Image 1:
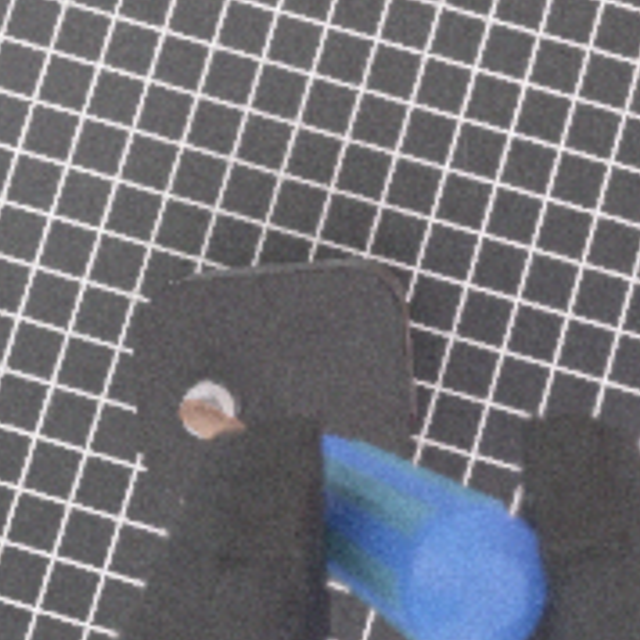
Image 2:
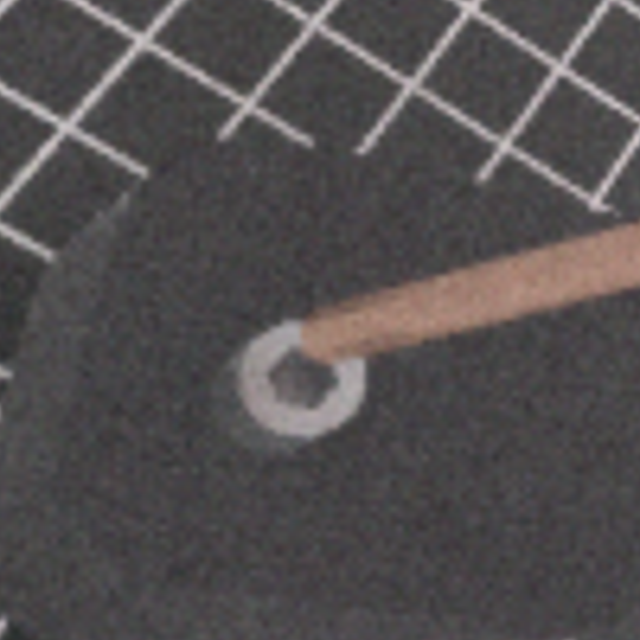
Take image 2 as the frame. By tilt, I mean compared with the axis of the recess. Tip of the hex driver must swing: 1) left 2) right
2

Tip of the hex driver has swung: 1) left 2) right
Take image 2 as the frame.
1

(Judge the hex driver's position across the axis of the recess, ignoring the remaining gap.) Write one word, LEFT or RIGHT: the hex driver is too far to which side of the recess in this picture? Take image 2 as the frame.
LEFT

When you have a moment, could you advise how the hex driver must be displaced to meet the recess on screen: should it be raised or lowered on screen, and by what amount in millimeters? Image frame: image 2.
Lowered, 1.1 mm
